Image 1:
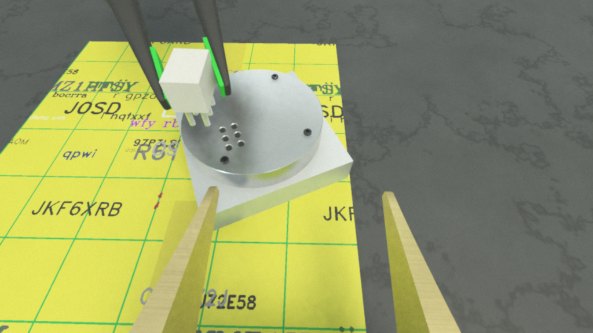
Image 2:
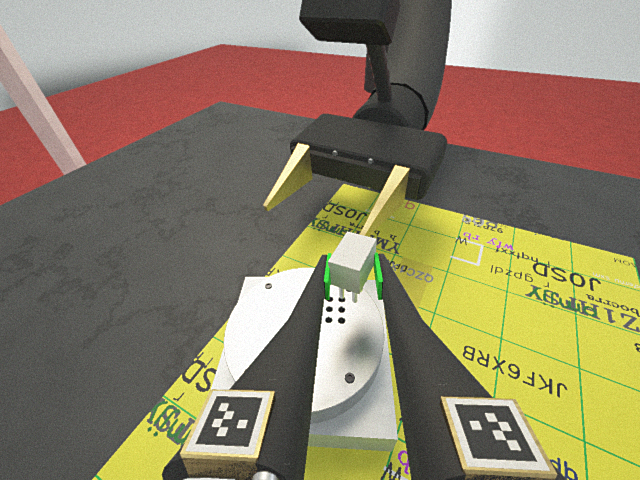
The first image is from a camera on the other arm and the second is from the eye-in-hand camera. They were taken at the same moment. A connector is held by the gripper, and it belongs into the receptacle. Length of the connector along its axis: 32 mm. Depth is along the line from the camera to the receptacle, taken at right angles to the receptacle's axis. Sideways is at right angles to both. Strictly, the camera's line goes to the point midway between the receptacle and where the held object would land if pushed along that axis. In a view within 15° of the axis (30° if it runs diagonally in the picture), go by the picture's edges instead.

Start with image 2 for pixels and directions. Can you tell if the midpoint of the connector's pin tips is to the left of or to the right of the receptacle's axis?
right

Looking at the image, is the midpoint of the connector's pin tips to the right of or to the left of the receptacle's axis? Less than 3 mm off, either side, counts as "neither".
right

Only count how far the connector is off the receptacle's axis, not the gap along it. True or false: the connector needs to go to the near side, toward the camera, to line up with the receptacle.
False

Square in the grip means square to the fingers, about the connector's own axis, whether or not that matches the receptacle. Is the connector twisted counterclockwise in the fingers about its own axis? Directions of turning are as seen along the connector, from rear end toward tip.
no

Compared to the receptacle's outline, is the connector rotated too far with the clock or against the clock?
with

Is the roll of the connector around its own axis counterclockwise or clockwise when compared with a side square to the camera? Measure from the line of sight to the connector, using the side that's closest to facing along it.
clockwise

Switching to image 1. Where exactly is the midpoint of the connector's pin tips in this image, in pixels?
[203, 113]

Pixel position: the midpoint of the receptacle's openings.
[231, 136]

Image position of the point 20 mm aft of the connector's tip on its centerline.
[192, 84]

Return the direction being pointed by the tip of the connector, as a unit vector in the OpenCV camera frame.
[-0.05, 0.54, 0.84]

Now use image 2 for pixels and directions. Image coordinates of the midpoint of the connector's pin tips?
[353, 288]

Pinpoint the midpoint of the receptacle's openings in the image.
[335, 309]

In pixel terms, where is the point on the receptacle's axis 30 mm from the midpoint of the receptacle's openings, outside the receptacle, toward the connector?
[335, 279]

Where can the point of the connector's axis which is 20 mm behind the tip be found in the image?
[353, 265]

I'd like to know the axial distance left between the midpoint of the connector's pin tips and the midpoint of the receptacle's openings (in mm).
24.2 mm

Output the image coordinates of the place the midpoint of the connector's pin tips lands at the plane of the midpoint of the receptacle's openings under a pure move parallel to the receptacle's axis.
[352, 311]

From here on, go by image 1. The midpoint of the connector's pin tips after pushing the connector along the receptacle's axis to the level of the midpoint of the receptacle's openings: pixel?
[214, 140]

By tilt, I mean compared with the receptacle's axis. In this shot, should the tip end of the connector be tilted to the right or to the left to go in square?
It should be tilted to the right.

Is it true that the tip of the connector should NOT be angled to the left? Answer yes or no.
yes
